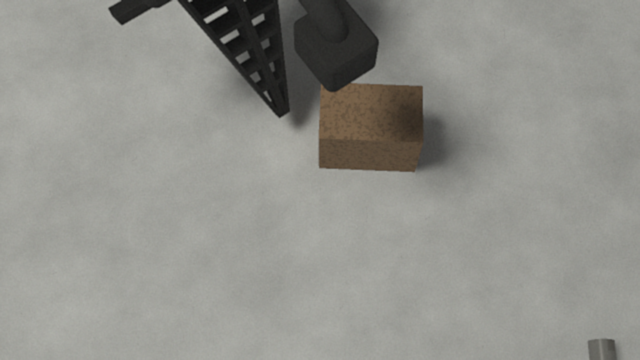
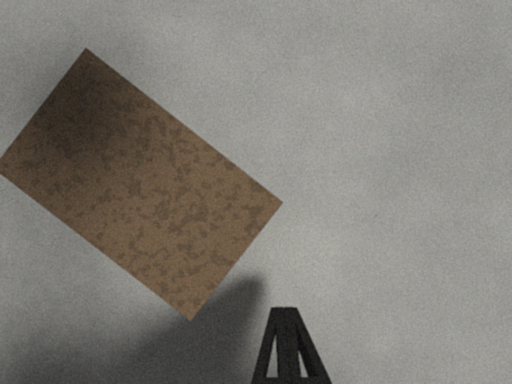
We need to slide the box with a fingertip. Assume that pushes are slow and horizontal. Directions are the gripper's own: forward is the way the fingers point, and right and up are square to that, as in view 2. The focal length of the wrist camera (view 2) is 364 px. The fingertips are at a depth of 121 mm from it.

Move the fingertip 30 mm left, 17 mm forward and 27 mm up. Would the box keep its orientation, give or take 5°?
Yes

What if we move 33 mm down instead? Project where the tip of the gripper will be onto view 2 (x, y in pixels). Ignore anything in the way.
(279, 370)

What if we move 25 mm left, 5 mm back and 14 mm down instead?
(209, 353)

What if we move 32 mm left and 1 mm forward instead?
(188, 309)

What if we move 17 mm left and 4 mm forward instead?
(231, 304)

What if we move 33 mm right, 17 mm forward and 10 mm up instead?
(373, 256)

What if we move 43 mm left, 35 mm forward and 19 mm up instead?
(168, 205)

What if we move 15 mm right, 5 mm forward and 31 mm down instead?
(316, 353)
